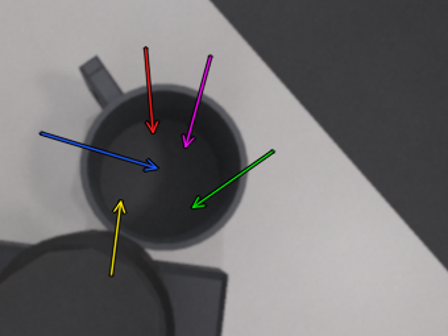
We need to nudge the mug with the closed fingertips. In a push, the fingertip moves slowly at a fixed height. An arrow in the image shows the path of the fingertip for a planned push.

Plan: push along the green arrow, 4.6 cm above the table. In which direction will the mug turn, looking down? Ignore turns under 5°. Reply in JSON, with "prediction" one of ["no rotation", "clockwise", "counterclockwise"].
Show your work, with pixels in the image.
The push goes from (272, 151) to (192, 207).
In the image, it goes mostly left.
The center of mass is at (155, 165).
The push's line passes below the center of mass.
Pushing left, below the center of mass, turns it clockwise.
Answer: {"prediction": "clockwise"}
